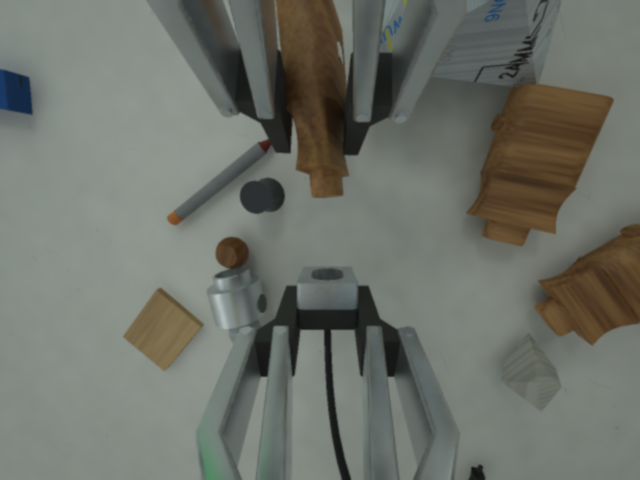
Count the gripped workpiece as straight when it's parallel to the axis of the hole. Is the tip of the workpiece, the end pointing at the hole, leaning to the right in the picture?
Yes

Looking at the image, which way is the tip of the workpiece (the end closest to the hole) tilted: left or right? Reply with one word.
right
